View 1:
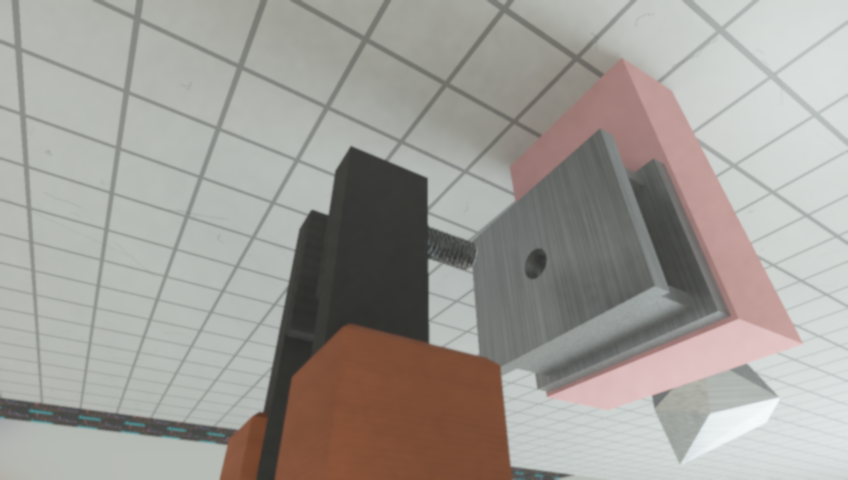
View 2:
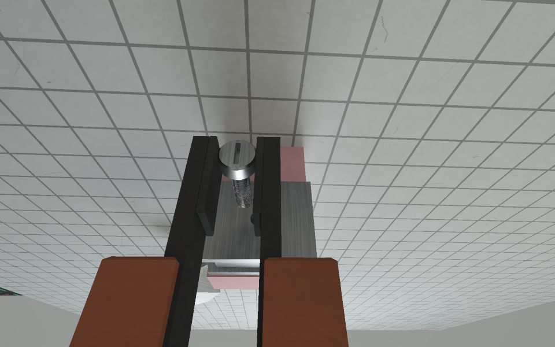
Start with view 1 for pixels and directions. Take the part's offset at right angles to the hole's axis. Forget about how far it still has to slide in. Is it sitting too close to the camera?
No
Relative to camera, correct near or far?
Near
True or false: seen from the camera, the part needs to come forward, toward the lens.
True
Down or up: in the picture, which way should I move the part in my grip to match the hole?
up
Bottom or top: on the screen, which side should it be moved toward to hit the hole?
top
